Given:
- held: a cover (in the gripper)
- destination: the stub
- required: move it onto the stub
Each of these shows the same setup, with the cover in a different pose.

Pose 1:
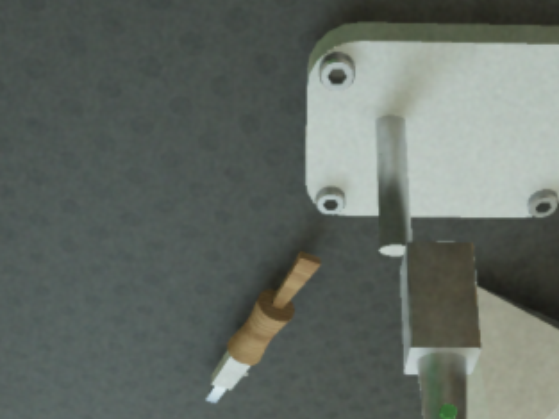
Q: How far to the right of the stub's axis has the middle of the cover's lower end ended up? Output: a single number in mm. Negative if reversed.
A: 7
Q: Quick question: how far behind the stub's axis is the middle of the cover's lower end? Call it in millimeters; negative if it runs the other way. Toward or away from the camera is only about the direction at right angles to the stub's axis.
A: -2
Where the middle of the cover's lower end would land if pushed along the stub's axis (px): [434, 239]

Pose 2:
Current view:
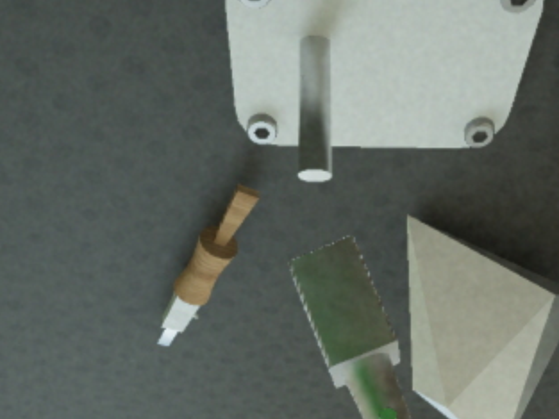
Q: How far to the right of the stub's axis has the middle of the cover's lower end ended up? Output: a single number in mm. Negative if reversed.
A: 1
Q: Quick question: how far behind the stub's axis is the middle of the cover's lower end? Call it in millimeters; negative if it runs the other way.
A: 0
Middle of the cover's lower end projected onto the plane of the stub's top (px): [323, 177]

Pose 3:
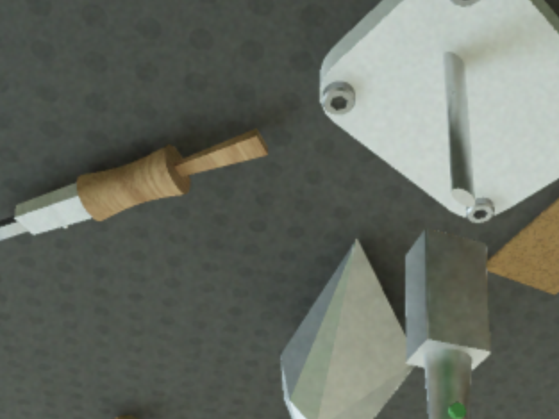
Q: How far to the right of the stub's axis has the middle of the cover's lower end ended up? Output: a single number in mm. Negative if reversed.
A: -4
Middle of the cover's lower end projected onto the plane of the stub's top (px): [442, 200]

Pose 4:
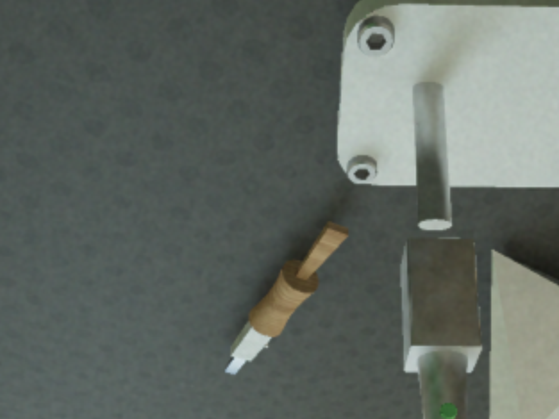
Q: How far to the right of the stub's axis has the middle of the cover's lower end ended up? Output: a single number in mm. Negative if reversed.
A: 0
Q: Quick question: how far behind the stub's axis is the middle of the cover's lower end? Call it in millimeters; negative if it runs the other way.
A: 0
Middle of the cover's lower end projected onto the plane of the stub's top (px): [435, 225]

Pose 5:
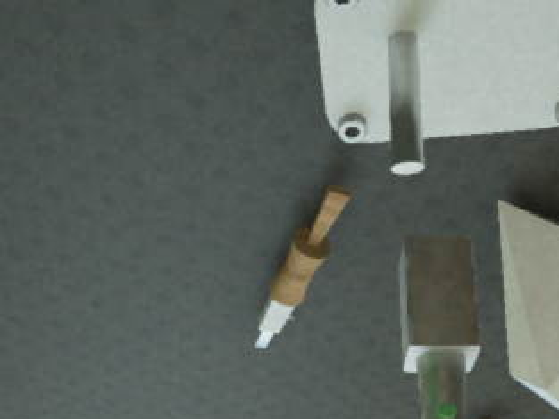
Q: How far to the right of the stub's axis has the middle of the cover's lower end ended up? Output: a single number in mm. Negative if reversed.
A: 4
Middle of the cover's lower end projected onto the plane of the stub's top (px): [430, 166]

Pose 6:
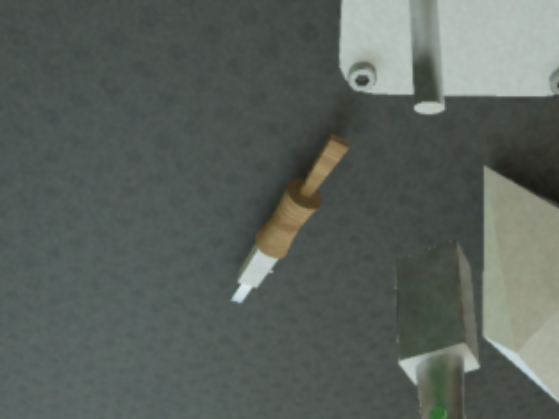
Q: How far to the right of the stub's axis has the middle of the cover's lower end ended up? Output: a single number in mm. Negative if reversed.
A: -1
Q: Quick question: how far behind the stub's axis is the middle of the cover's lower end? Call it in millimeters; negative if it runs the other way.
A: -1
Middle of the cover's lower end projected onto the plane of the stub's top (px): [423, 104]

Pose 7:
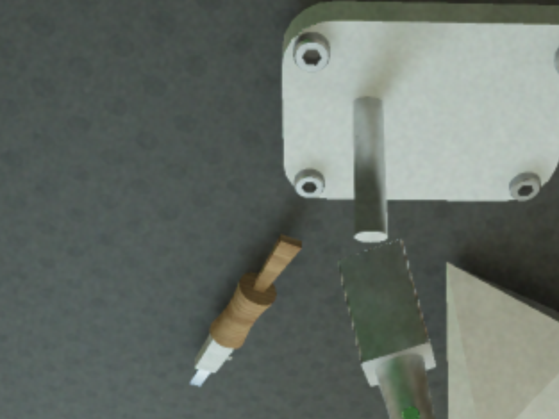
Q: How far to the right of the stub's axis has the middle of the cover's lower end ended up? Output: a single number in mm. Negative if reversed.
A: 0
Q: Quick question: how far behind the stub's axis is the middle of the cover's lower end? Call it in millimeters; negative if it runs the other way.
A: 0
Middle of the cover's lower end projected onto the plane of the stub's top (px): [372, 236]

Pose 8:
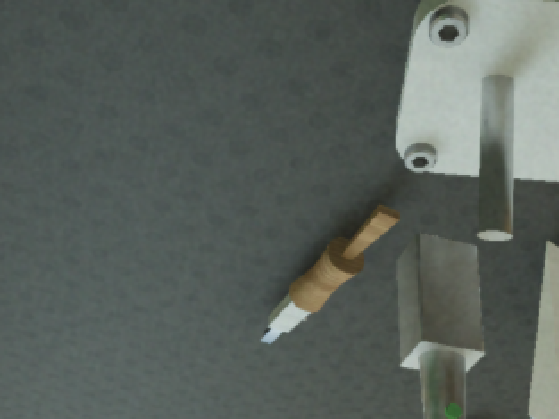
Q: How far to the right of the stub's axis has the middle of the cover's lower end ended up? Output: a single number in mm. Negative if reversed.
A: -10
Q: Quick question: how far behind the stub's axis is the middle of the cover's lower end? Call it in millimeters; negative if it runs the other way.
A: 2
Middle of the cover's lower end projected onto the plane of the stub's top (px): [436, 245]
